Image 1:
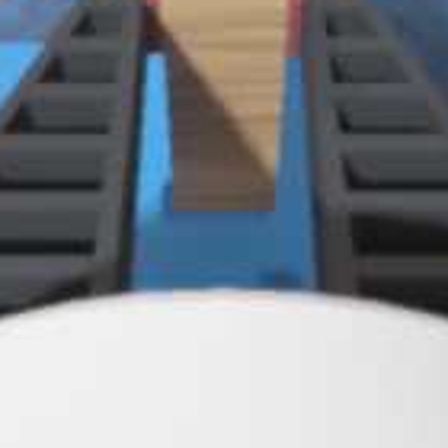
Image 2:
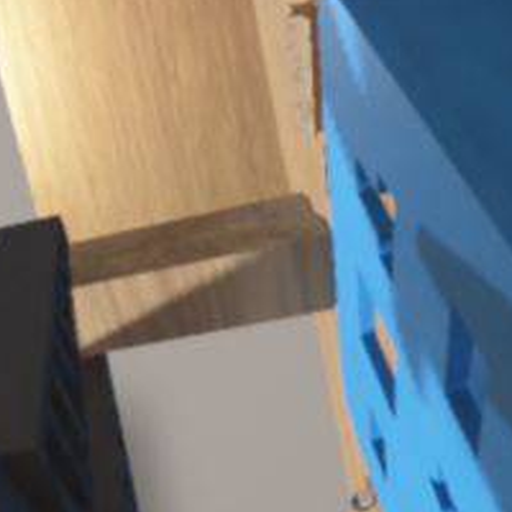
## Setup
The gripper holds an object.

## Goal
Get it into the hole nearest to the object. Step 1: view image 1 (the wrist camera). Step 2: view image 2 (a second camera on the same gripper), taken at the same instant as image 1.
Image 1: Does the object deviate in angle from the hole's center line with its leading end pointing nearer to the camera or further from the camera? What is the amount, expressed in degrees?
0°
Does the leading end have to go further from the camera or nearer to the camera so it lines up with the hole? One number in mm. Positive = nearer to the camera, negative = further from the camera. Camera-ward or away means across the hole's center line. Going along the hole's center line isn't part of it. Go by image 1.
-7.0
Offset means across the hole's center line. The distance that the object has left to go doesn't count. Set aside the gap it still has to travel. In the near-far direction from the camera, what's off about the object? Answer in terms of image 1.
It's too near the camera.
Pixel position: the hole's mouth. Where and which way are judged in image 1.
[214, 172]
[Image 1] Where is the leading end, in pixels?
[224, 170]
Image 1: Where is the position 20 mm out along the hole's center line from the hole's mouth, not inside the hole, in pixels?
[214, 115]
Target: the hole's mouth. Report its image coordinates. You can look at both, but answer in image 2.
[373, 207]
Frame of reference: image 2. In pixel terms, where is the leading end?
[322, 237]
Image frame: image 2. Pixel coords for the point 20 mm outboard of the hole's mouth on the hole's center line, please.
[270, 229]
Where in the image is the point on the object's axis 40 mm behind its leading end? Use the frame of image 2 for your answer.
[116, 279]
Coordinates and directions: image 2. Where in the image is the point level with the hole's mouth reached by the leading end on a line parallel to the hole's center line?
[386, 223]
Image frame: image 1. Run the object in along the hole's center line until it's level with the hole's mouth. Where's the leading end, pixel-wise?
[224, 201]
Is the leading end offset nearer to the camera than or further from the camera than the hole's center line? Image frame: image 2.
Nearer
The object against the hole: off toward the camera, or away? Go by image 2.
toward the camera
